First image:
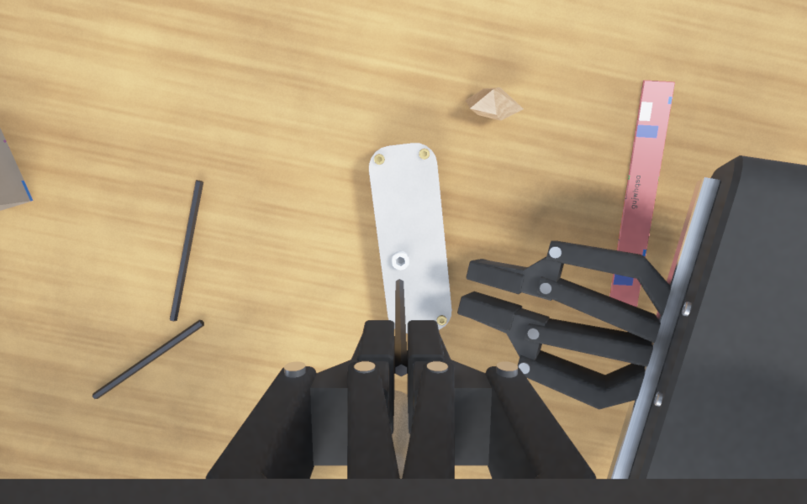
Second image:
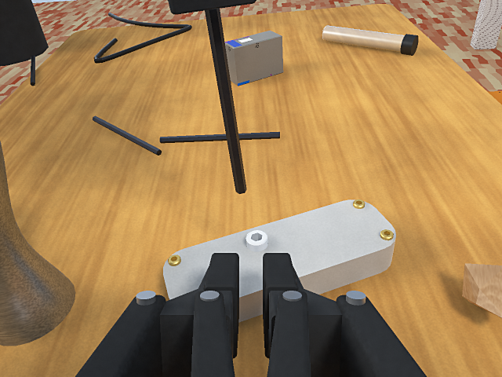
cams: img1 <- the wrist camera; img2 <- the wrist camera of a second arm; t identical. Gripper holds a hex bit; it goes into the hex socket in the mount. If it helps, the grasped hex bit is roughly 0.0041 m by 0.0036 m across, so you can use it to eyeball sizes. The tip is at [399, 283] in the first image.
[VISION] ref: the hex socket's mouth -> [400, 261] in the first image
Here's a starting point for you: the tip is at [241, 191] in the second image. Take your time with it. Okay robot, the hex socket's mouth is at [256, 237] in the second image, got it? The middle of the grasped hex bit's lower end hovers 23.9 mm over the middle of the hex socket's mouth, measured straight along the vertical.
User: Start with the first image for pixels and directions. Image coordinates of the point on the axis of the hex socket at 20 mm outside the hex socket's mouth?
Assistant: [400, 272]

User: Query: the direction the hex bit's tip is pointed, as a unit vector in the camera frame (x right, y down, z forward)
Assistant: [-0.01, -0.24, 0.97]

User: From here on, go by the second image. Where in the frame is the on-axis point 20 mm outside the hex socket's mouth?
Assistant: [252, 197]

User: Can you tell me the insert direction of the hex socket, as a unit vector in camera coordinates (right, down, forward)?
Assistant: [0.08, 0.79, 0.61]

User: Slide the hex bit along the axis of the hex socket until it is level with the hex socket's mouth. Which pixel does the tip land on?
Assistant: [246, 238]

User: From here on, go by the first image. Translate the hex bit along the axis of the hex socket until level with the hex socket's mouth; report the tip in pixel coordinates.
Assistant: [399, 269]

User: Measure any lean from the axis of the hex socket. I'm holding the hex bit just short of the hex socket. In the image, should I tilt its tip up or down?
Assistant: Down

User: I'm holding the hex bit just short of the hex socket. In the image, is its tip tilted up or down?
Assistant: Up

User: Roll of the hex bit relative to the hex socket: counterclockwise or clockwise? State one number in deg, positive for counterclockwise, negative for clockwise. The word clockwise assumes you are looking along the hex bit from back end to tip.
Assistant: -7

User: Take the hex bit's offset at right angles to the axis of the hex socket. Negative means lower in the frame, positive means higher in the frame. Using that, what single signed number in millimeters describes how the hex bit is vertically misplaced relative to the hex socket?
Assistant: -3.9 mm

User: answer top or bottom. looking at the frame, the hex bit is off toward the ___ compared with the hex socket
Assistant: bottom

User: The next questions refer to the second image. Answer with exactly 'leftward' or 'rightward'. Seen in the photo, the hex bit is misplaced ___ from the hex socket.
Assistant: leftward

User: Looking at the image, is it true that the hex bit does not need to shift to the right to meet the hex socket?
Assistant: No
